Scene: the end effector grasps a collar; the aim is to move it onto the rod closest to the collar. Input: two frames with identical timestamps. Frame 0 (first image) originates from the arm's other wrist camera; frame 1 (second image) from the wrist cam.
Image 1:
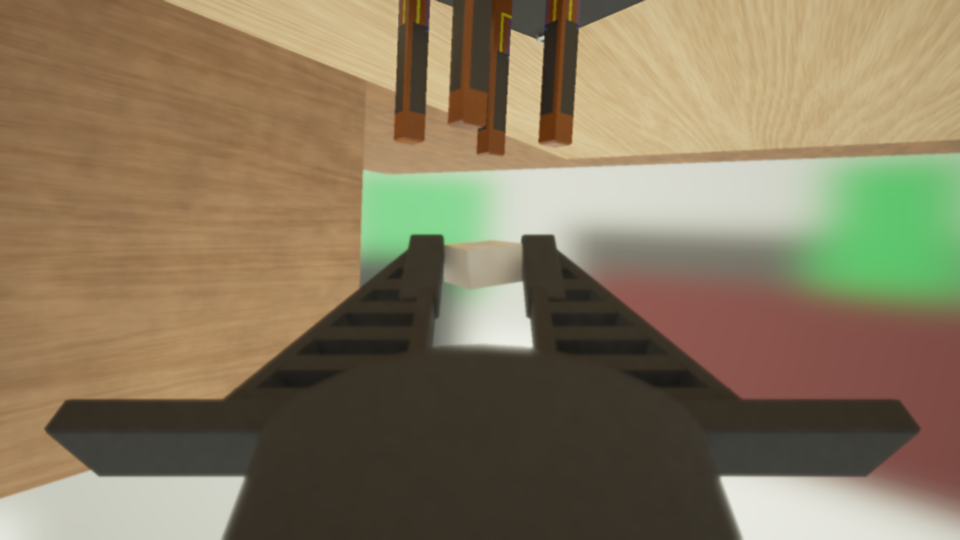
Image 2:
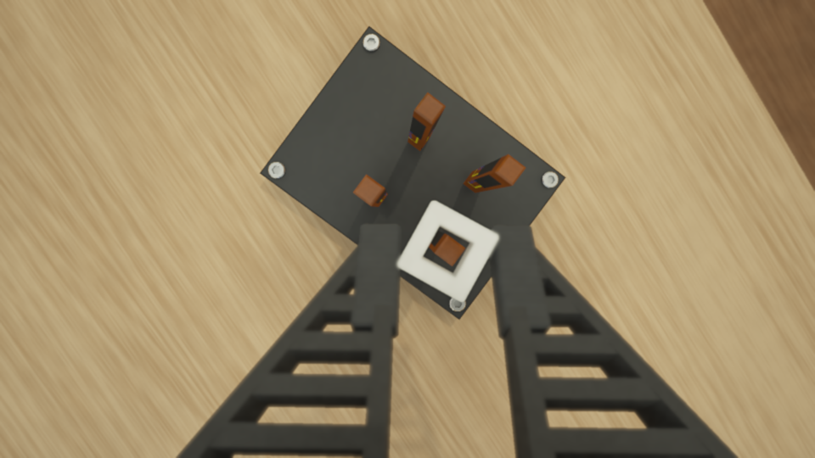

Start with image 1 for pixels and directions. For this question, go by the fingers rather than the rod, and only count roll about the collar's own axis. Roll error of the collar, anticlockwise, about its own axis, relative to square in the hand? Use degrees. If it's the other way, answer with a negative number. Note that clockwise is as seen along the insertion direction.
-28.3

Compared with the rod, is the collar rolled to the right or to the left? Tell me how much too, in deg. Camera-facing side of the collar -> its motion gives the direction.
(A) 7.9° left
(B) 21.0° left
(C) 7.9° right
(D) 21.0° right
A

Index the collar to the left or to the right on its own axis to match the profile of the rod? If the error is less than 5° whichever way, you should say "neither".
right

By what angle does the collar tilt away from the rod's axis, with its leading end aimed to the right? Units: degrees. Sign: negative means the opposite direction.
-5.7

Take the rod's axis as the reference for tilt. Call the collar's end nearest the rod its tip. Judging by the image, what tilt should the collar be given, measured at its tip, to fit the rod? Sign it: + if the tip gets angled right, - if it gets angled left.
5.7°

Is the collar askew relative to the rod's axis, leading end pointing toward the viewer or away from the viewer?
toward

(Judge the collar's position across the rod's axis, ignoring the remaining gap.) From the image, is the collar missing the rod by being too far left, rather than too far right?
No

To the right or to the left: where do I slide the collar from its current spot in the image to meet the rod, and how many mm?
To the left, 4.8 mm

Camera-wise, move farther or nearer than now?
Nearer

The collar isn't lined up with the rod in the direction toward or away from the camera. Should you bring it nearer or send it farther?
Nearer
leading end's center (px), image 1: [481, 243]
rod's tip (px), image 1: [466, 126]
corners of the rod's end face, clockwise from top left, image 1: [450, 126], [463, 123], [482, 127], [469, 130]
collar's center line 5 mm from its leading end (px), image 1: [482, 264]
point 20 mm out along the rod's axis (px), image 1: [462, 212]
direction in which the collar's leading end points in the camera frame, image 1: [-0.05, -0.99, -0.14]
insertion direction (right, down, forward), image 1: [0.05, -1.00, -0.06]
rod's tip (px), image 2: [450, 250]
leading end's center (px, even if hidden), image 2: [446, 249]
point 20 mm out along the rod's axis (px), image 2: [462, 259]
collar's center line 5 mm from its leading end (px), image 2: [446, 250]
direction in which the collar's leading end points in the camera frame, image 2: [0.06, 0.04, 1.00]
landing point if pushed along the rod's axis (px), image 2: [433, 239]
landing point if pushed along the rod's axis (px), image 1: [486, 130]
